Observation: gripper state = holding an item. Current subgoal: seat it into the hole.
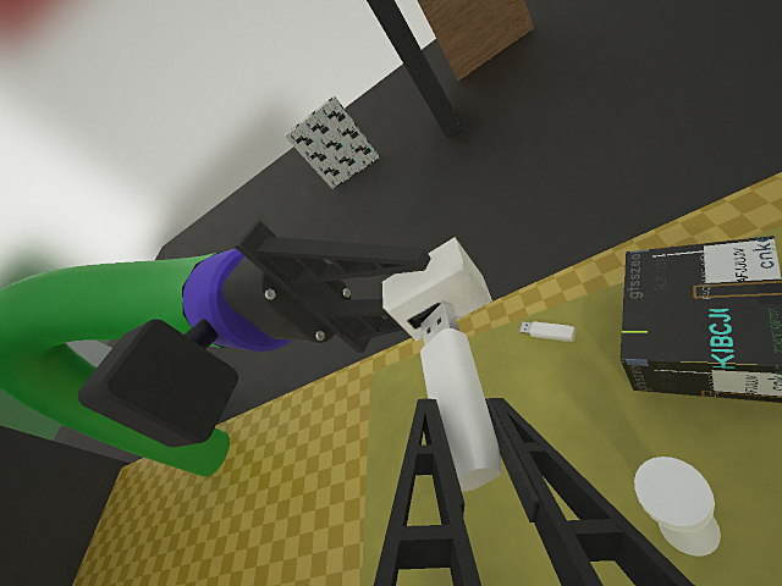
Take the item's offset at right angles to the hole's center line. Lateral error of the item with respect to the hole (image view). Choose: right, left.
Right
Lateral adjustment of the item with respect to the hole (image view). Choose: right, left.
Left
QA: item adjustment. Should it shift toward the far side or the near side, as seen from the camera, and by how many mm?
Far side, 1.1 mm
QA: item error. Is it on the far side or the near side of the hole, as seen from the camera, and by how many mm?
Near side, 1.1 mm
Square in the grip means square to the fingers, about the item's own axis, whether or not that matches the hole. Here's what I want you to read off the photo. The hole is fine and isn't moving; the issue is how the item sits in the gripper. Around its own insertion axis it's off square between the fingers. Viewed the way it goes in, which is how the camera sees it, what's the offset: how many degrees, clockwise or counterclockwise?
32 degrees clockwise
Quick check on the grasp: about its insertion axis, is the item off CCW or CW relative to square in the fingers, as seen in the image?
CW
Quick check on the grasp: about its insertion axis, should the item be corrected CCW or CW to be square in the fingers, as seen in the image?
CCW
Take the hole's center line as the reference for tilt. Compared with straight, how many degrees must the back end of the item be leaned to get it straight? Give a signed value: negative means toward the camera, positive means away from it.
-6°
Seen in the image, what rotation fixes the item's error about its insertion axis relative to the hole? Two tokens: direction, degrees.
clockwise 20
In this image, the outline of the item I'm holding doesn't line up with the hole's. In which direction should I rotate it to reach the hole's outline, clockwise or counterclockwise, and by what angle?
Clockwise, 20°.
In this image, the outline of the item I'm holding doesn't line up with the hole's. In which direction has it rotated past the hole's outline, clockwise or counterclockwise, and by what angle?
Counterclockwise, 20°.
